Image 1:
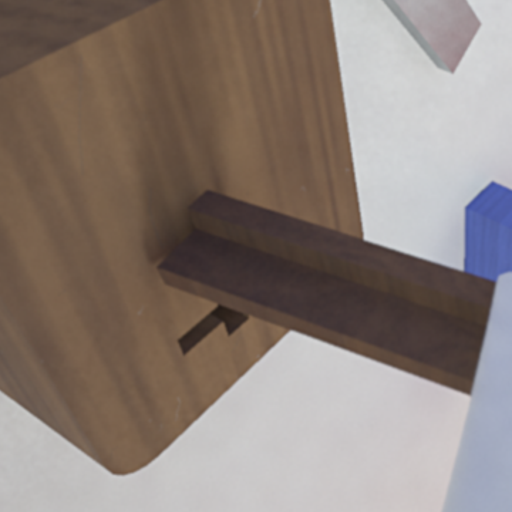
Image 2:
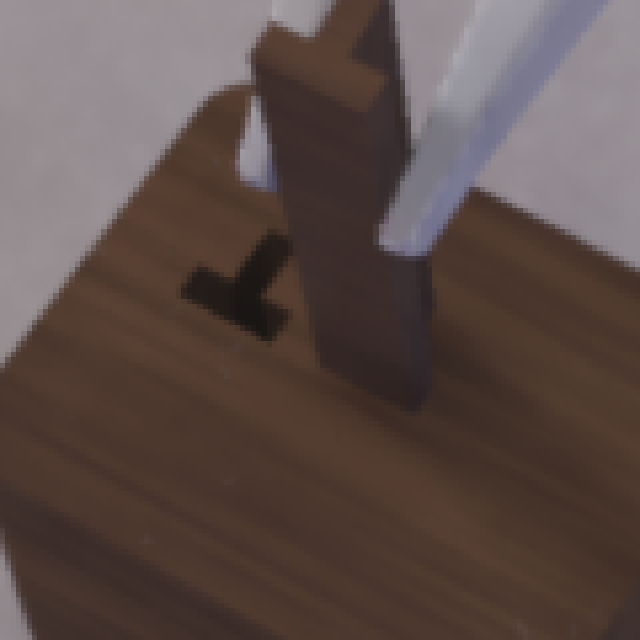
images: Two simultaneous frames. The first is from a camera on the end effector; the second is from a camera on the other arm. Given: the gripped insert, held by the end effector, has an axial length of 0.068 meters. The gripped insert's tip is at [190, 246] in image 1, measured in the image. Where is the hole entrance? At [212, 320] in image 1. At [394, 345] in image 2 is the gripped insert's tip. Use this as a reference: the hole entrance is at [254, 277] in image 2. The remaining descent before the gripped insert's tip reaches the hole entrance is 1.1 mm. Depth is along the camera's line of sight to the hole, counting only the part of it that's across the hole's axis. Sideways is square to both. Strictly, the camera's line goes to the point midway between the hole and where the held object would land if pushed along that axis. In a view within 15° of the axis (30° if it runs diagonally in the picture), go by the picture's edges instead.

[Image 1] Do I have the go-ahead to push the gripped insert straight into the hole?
No. Tilt the gripped insert's tail end 8 degrees down in the image, pivoting on its tip. Roll it 2 degrees clockwise, as seen from its tail end. Move the gripped insert 6.5 mm down in the image and 14.4 mm farther from the camera. Then push it straight in.
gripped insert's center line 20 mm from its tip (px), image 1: [325, 292]
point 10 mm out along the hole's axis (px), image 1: [266, 353]
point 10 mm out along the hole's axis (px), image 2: [246, 223]
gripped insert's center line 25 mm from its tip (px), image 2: [376, 244]
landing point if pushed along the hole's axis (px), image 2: [395, 351]
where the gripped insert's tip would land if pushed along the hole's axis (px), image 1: [184, 242]
